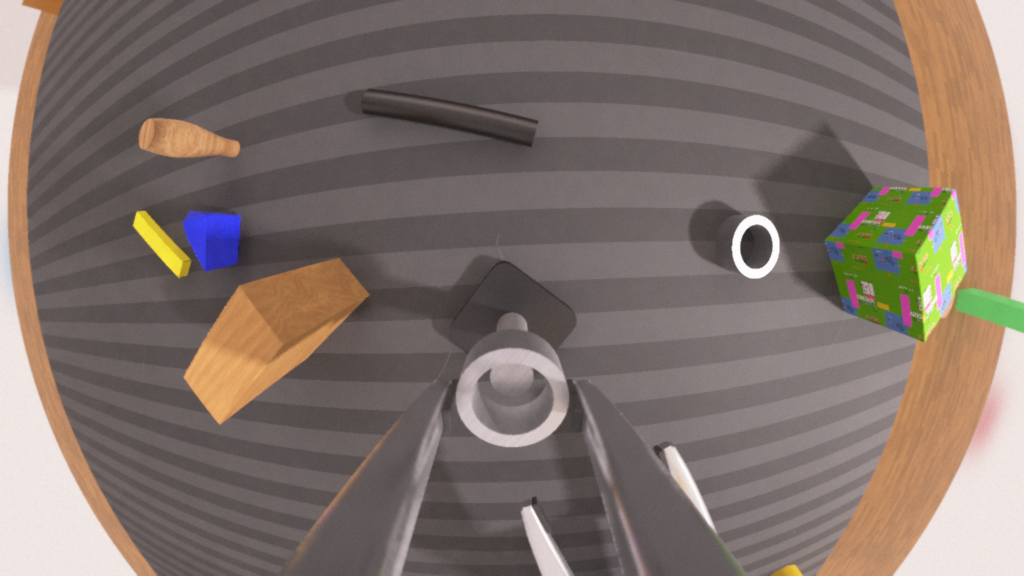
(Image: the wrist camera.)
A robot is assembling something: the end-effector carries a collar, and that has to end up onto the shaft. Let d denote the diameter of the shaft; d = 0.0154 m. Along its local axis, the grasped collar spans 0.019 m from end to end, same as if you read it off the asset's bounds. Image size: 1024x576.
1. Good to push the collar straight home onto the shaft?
Yes. It's lined up and straight, so guide it straight on.
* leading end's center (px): (512, 375)
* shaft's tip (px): (511, 377)
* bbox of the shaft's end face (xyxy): [490, 357, 533, 396]
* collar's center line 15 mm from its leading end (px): (512, 394)
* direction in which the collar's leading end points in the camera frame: [0.00, -0.19, 0.98]
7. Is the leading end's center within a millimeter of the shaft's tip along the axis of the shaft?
yes
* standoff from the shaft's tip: 0.2 mm
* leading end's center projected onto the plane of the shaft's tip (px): (512, 375)
